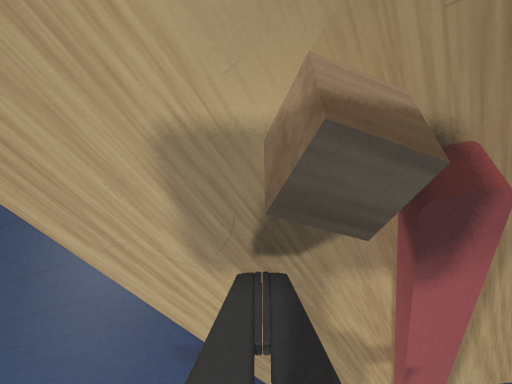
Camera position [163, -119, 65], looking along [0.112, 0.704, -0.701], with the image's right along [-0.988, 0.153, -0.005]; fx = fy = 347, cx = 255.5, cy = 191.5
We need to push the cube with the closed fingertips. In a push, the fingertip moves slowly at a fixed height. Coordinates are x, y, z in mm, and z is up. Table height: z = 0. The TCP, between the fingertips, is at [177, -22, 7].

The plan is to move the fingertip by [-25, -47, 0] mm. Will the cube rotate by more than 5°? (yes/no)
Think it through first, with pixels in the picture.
The push goes from [262, 278] to [344, 156].
In the picture, it goes mostly up.
The center of mass is at [339, 149]. Projected to the push's height, it's at [336, 135].
The push's line passes right of the center of mass.
Pushing up, right of the center of mass, turns it counterclockwise.
Answer: yes
